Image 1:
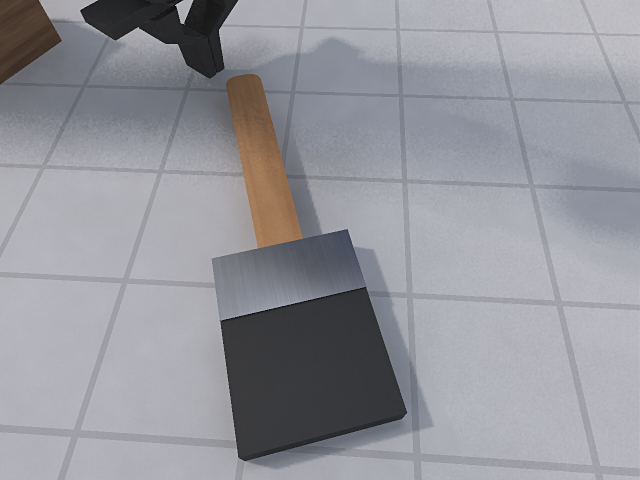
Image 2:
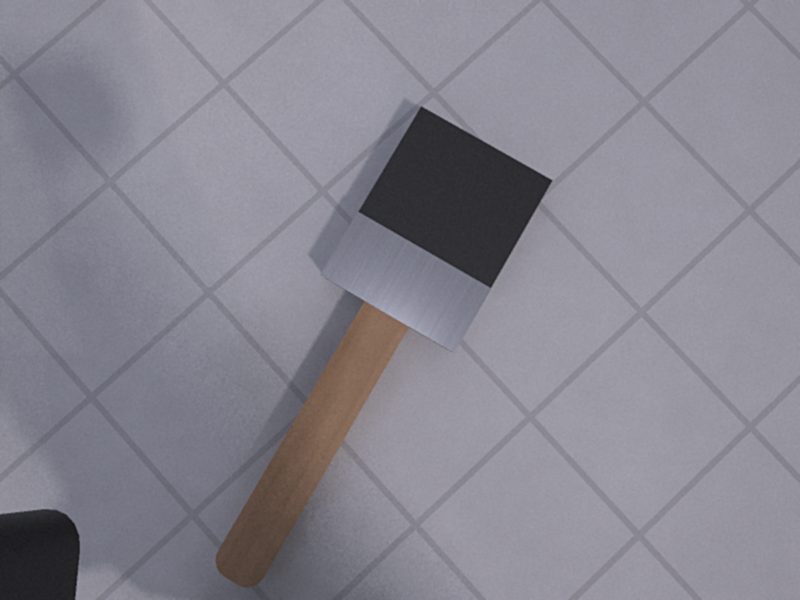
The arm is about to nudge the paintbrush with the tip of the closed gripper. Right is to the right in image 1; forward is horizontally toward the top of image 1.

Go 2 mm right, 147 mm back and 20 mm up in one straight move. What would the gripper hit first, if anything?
Nothing
